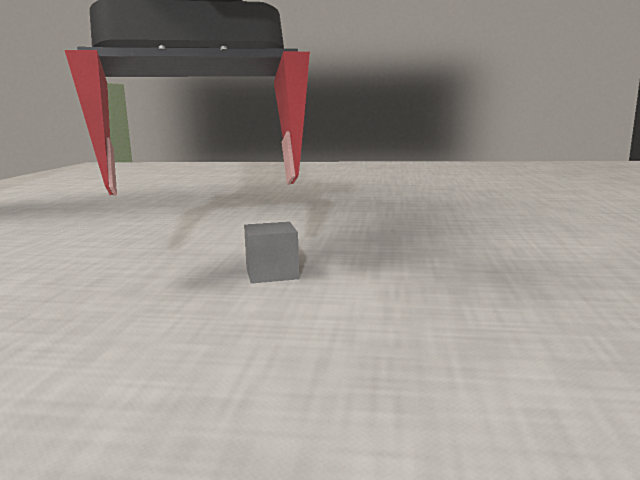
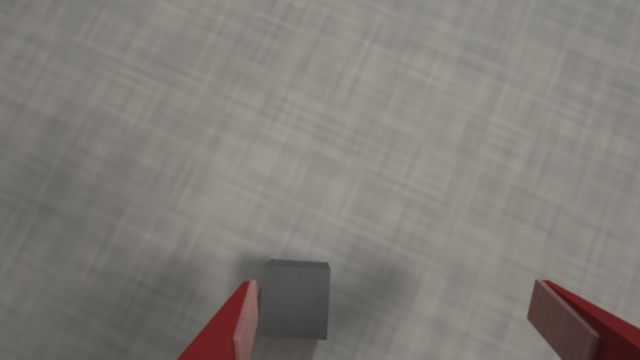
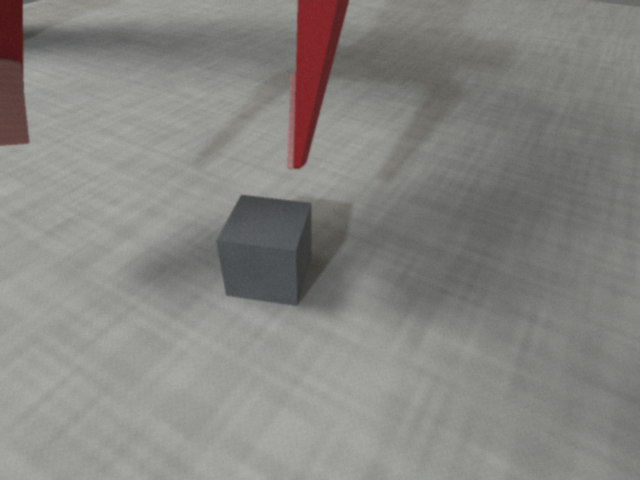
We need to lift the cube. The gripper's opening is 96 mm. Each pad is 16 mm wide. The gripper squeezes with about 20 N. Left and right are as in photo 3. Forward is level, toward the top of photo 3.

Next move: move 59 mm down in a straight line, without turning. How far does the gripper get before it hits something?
About 27 mm
